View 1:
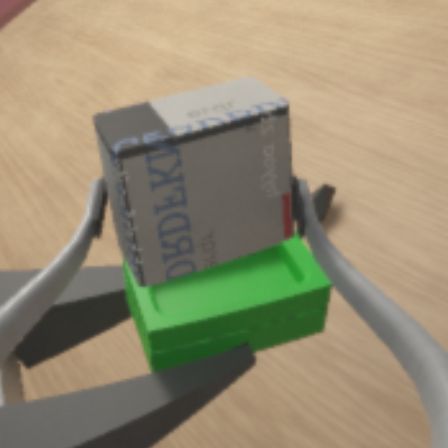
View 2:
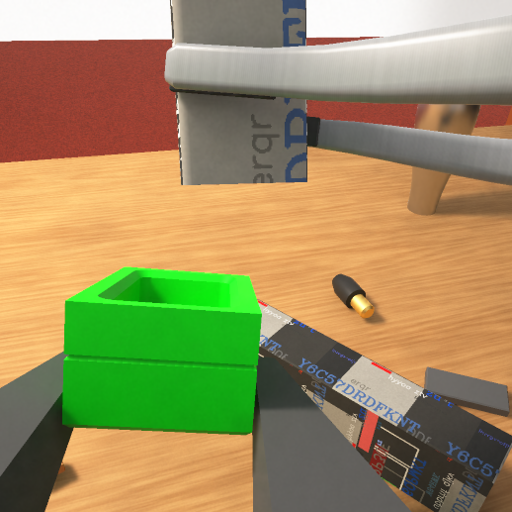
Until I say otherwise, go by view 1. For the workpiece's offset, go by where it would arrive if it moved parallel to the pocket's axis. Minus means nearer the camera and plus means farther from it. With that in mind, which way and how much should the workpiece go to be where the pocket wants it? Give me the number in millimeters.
+15.7 mm

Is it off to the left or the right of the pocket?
left

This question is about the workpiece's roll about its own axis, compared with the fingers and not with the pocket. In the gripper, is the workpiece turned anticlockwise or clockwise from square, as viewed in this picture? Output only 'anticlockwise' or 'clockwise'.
anticlockwise

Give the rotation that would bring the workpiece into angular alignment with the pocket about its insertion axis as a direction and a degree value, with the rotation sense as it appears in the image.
clockwise 4 deg

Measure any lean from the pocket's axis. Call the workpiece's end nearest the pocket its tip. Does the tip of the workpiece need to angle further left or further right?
Further left

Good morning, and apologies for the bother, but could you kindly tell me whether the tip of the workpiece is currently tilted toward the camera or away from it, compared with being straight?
Toward
